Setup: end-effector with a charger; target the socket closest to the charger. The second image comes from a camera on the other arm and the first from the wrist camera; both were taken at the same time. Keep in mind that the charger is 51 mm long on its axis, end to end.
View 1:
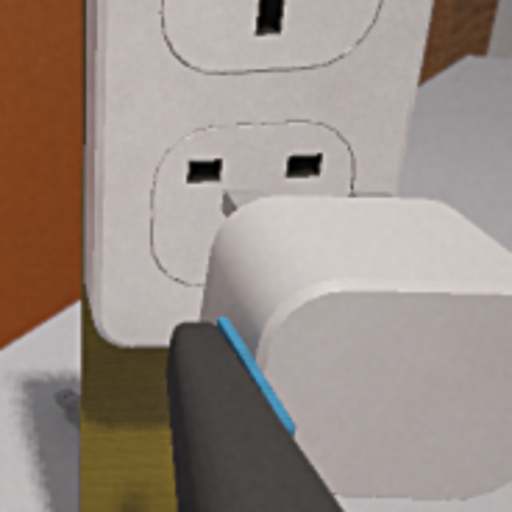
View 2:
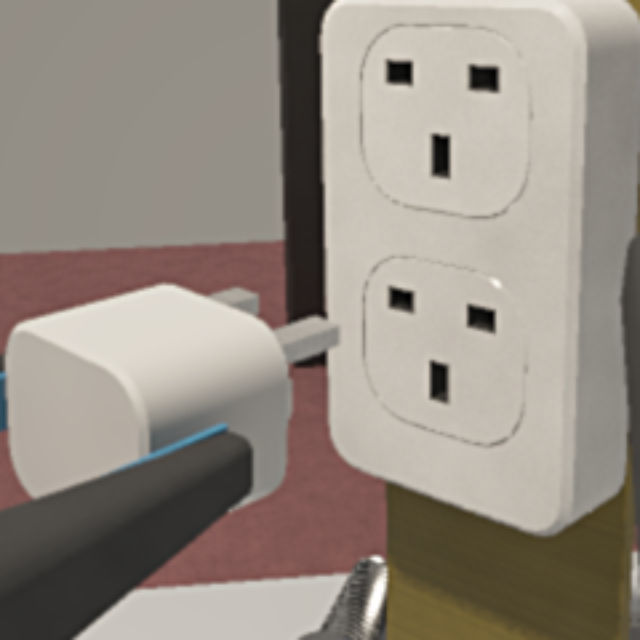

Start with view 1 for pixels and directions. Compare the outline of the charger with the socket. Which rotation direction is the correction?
Counterclockwise
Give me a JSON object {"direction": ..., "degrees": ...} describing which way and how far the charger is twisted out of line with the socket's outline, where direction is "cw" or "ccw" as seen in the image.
{"direction": "cw", "degrees": 4}
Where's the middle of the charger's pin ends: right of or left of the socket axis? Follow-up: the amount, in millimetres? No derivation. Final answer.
Left, 5.0 mm
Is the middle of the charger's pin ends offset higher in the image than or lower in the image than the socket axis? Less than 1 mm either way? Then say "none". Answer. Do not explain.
Higher
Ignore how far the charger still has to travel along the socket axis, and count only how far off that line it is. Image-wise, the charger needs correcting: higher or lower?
Lower
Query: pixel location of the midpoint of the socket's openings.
(249, 208)
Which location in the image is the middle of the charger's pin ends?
(292, 249)
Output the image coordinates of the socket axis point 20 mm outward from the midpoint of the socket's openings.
(275, 241)
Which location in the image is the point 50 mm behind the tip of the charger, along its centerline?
(403, 398)
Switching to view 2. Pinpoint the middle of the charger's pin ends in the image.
(287, 360)
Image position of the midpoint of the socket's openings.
(439, 350)
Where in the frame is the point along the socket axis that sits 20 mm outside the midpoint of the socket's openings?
(380, 374)
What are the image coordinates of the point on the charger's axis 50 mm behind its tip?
(73, 437)
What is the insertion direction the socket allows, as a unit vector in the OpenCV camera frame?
[0.68, -0.19, 0.70]
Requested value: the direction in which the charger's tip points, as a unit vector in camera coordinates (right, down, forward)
[0.70, -0.19, 0.69]
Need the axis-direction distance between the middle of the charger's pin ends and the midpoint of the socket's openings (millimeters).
42.9 mm
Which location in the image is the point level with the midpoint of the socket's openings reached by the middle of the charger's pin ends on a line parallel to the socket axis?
(423, 310)
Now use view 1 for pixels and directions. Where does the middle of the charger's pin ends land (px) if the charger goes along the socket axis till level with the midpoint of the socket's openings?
(233, 174)
